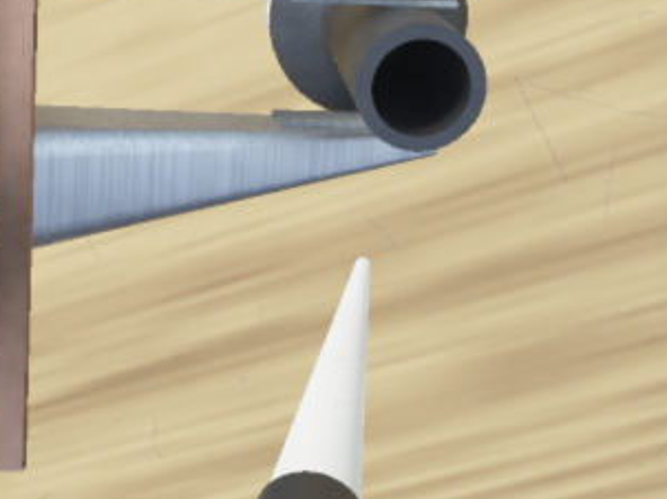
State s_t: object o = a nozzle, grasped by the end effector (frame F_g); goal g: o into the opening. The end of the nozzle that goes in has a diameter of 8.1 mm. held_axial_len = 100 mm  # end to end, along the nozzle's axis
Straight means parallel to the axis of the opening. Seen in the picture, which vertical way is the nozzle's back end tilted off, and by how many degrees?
Down, 6.6°
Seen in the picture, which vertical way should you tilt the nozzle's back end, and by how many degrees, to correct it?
Up, 6.6°
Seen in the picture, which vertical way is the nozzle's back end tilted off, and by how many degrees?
Down, 6.6°
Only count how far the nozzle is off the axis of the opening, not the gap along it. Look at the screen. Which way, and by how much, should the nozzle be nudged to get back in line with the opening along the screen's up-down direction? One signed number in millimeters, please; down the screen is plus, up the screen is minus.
-20.5 mm
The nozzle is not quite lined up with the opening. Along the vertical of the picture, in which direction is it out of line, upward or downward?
Downward
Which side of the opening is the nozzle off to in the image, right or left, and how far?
Left, 5.6 mm
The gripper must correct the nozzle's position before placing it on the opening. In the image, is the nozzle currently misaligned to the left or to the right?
To the left
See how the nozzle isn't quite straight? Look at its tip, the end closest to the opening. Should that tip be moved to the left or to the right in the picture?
Left
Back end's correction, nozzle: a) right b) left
a
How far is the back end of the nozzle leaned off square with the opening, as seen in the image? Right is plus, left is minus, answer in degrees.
-9.1°
